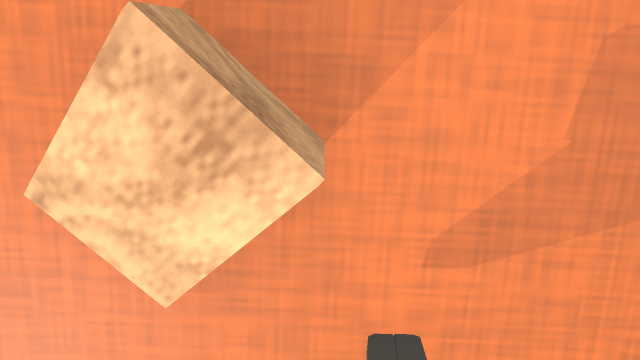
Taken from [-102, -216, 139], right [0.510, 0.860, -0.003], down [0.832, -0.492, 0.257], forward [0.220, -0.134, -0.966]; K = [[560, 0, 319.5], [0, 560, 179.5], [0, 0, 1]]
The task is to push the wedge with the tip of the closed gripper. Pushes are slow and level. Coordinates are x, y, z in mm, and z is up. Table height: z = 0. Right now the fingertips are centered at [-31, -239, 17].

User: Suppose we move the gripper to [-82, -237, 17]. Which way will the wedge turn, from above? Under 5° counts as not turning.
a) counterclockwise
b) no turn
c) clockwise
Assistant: a
